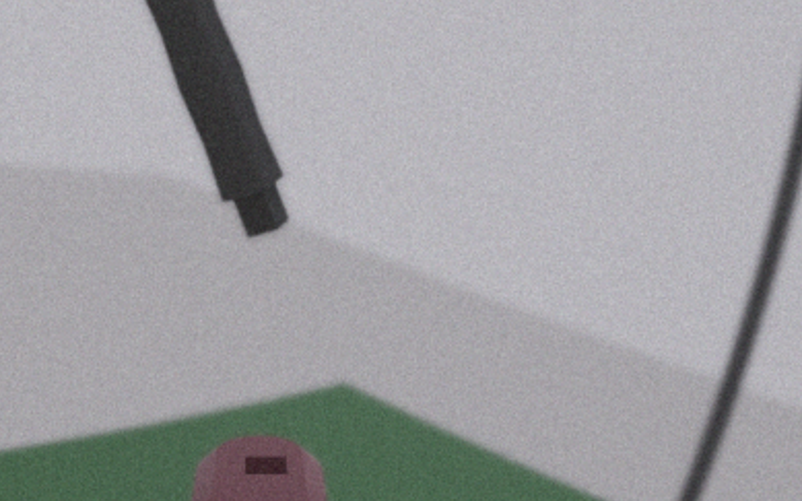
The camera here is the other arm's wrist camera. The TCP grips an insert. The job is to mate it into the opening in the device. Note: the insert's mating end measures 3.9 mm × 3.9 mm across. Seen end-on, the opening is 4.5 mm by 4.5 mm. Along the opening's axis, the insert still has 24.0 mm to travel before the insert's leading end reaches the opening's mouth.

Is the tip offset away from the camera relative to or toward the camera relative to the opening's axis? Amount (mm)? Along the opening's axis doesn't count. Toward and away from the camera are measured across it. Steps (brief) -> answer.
Tip at (269, 229), opening at (265, 465)
Gap along the axis ≈ 24.0 mm
Pushed straight in, it lands at (268, 428)
Its miss has a component of 36.6 px away from the camera
Scale that way ≈ 3.46 px/mm
Offset = 36.6 / 3.46 = 10.6 mm
Answer: 10.6 mm away

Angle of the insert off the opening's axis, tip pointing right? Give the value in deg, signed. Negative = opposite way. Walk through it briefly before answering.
Tip at (269, 229)
20 mm back along its center line: (204, 62)
If it were straight, that would be at (269, 50)
The difference has a component of 64.7 px left
At about 9.04 px/mm, that's 64.7 / 9.04 = 7.2 mm
Its back end leans asin(7.2 / 20) = 21° that way, so its tip points right
Answer: +21
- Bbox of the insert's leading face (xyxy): [247, 219, 290, 239]
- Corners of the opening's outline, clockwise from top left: (245, 456), (286, 456), (287, 473), (244, 473)
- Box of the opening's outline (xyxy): [244, 456, 287, 473]
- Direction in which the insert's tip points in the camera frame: [0.36, 0.93, 0.06]
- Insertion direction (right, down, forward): [0.00, 1.00, 0.06]
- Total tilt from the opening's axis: 21 deg
